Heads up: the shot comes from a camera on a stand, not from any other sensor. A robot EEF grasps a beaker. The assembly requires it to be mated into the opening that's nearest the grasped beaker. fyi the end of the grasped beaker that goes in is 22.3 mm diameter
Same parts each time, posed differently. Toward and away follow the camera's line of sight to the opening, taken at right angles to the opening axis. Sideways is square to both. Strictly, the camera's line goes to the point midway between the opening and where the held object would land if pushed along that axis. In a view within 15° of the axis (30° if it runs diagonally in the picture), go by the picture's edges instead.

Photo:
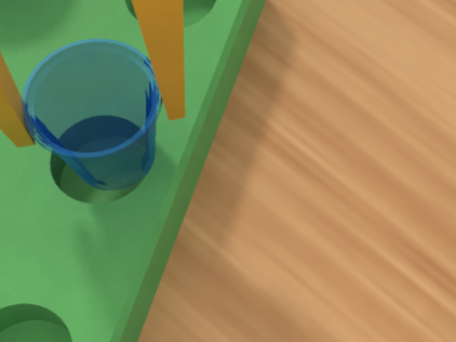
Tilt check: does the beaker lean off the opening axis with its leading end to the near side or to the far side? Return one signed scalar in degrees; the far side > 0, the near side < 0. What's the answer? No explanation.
0
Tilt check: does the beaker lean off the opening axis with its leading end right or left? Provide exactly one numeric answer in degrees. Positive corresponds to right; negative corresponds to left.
0
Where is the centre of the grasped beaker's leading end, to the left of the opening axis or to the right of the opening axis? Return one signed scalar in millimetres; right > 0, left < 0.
3.9
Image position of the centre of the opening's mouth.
x=100, y=158
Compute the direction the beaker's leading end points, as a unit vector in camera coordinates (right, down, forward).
[0.01, 0.42, 0.91]
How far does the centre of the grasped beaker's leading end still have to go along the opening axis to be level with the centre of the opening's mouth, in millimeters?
0.1 mm

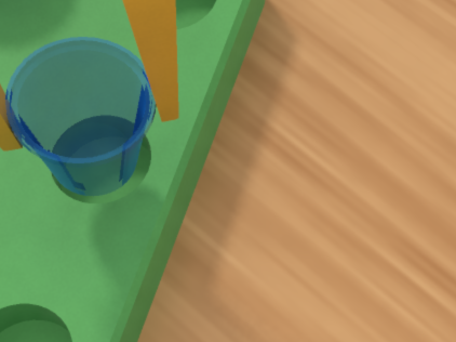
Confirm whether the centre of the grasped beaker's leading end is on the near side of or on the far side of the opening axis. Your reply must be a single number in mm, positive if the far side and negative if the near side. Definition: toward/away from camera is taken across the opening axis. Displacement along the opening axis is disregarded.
-6.6
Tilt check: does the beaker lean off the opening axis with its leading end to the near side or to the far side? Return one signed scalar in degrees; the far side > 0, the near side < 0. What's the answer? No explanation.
3
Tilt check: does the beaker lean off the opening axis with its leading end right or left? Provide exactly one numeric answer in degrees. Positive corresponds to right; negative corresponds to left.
-6
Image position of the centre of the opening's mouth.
x=100, y=158
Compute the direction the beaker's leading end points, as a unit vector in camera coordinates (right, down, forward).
[-0.10, 0.40, 0.91]
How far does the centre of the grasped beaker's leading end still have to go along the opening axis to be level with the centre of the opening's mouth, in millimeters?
11.9 mm

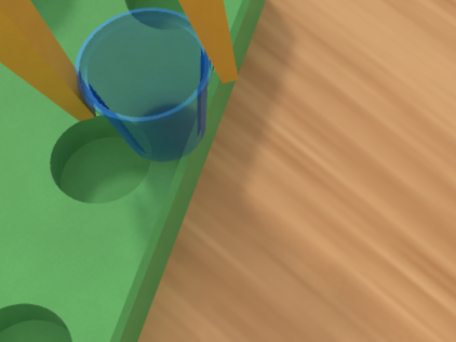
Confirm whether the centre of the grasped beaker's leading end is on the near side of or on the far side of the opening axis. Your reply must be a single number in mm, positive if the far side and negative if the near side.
1.4
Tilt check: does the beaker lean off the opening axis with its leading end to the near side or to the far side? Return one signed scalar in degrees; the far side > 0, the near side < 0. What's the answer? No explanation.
-3
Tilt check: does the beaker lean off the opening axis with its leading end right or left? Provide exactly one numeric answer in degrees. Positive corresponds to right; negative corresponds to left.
1
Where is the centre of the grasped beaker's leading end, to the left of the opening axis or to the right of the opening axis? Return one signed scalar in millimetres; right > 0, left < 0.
19.6
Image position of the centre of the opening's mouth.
x=100, y=158
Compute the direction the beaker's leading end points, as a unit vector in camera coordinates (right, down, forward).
[0.04, 0.45, 0.89]
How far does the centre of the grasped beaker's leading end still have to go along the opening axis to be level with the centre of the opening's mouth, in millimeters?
2.3 mm

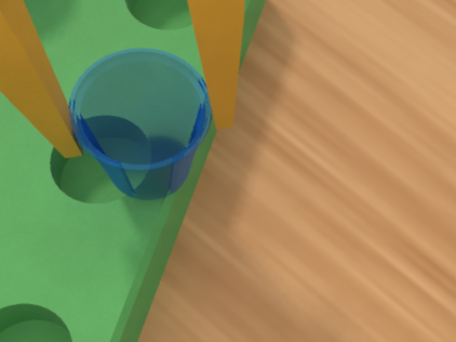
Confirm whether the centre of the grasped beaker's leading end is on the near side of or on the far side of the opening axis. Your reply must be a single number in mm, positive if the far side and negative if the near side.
-7.6
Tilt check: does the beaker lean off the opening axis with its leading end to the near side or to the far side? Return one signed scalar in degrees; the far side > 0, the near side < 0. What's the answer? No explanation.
3
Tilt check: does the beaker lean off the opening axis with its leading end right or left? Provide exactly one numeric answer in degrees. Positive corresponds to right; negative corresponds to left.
-5
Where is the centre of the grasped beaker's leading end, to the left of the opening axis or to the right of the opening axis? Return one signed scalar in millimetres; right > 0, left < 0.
11.7
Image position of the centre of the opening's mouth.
x=100, y=158
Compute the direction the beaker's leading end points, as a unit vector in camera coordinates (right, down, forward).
[-0.09, 0.40, 0.91]
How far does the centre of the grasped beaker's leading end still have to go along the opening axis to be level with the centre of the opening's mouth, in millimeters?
1.3 mm

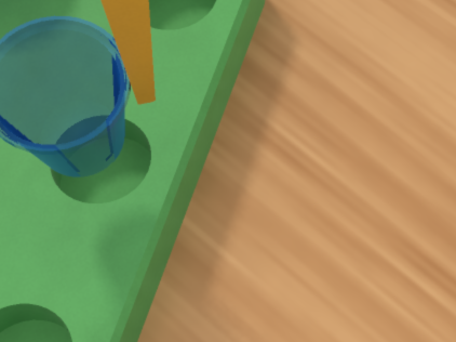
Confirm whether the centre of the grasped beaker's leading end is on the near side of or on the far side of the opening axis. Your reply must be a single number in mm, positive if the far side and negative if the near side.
-4.2
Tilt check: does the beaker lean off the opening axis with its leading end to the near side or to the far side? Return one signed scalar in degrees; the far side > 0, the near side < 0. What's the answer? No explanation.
5
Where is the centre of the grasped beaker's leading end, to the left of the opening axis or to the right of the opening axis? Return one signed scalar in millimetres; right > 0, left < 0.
-2.5
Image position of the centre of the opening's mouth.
x=100, y=158
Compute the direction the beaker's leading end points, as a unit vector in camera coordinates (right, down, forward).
[-0.01, 0.33, 0.94]
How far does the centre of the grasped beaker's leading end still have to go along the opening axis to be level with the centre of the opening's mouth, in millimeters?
19.5 mm

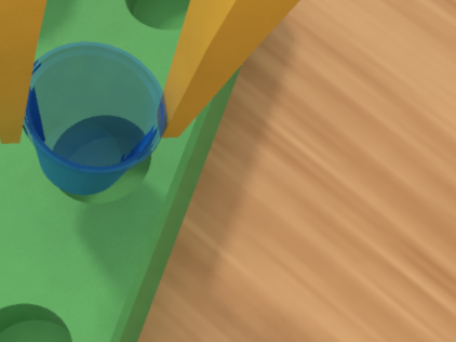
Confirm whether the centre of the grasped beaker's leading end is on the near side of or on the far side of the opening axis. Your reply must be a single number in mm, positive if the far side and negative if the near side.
-3.0
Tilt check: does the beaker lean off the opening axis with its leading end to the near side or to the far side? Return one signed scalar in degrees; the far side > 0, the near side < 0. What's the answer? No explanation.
12
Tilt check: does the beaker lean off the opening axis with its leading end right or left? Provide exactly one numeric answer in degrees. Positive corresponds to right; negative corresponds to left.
-15
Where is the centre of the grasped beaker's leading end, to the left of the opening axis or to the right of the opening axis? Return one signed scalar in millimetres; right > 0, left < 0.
-4.4
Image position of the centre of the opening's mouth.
x=100, y=158
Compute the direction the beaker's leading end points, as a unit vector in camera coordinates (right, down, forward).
[-0.32, 0.33, 0.89]
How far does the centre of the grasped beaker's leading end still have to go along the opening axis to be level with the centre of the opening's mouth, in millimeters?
9.3 mm

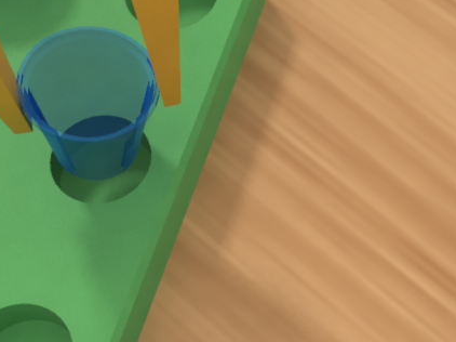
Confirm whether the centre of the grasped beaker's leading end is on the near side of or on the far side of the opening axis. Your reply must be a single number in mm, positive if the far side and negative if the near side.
3.0
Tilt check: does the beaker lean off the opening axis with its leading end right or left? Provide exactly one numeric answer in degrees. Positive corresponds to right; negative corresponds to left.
-8
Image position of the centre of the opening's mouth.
x=100, y=158
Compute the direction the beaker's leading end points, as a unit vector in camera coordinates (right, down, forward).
[-0.13, 0.45, 0.88]
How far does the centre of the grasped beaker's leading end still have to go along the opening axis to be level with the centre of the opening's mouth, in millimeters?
2.1 mm

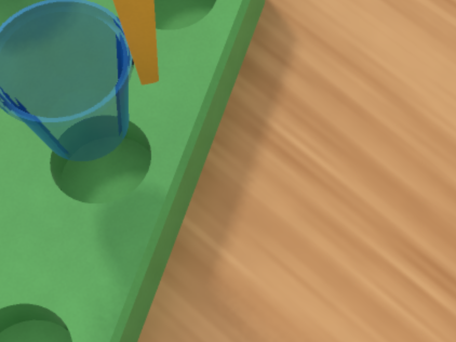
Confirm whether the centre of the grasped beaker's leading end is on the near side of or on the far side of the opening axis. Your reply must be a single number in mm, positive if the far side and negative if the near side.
0.0
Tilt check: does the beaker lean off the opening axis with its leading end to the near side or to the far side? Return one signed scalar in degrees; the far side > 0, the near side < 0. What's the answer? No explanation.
0
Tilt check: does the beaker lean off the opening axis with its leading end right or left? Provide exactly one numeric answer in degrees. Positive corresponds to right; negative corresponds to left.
0
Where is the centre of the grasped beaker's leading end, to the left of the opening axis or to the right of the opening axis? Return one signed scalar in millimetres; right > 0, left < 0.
0.0
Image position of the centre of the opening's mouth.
x=100, y=158
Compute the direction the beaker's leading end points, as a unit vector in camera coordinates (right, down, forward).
[0.01, 0.42, 0.91]
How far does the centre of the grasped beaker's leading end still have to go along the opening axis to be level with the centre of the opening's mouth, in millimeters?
18.0 mm
